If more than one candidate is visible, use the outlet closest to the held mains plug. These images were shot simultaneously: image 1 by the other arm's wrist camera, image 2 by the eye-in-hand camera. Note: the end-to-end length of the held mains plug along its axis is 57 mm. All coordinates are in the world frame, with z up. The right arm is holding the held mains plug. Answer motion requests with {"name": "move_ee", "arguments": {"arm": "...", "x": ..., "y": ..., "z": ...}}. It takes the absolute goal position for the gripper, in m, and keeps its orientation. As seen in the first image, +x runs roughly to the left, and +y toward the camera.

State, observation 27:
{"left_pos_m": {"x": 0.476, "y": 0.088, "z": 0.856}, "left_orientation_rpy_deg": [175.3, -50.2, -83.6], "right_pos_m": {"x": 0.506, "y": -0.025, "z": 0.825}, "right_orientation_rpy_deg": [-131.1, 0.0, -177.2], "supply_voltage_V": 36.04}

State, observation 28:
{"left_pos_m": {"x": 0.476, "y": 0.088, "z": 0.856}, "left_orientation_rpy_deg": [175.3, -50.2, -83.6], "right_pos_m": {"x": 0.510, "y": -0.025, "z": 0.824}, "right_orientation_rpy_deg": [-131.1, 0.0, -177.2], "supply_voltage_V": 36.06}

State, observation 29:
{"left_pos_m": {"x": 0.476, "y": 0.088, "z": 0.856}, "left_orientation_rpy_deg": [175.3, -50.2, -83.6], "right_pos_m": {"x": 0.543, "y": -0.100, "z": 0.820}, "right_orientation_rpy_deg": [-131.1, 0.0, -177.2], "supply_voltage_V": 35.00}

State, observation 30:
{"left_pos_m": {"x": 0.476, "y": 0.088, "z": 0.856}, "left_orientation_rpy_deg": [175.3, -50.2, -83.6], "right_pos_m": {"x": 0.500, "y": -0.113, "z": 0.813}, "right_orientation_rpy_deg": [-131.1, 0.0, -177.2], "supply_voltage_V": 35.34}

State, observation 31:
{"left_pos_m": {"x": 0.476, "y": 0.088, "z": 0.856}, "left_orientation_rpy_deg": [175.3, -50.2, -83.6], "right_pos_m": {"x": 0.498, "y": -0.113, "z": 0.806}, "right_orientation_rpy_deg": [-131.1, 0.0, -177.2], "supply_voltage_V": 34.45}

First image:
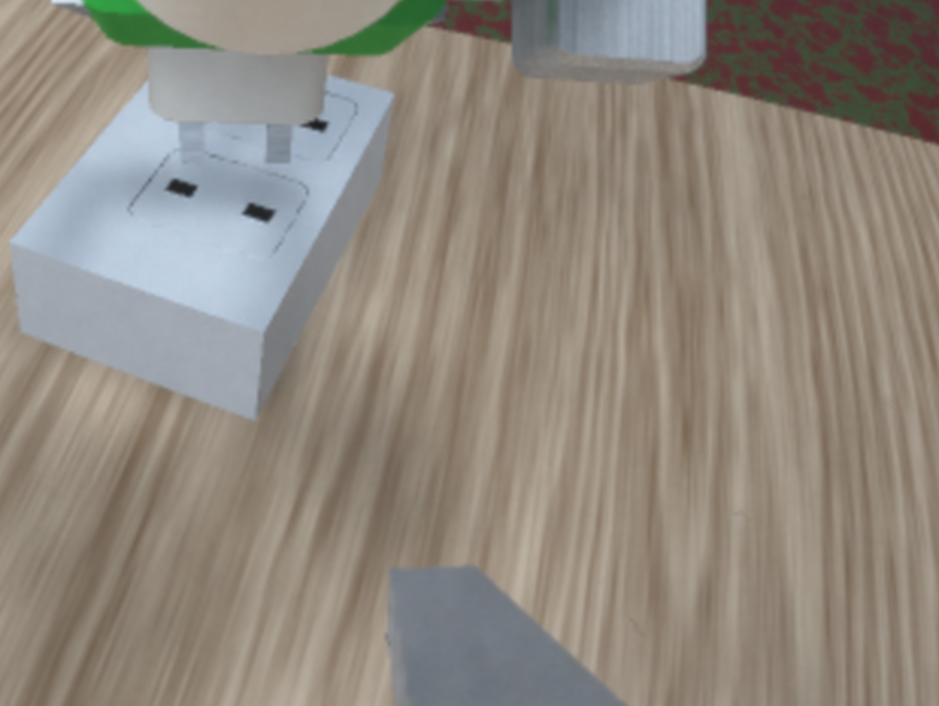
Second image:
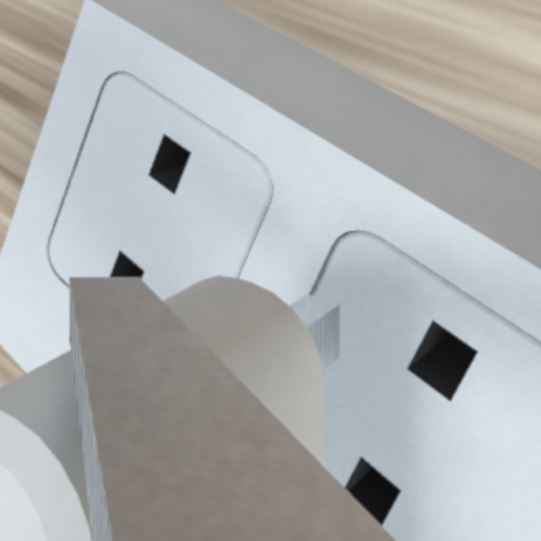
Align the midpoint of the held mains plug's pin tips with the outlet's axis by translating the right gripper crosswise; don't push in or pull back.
{"name": "move_ee", "arguments": {"arm": "right", "x": 0.501, "y": -0.108, "z": 0.806}}
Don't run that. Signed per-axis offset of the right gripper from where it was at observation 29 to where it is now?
{"x": -0.045, "y": -0.013, "z": -0.014}
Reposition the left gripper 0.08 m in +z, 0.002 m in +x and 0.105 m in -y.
{"name": "move_ee", "arguments": {"arm": "left", "x": 0.478, "y": -0.017, "z": 0.936}}
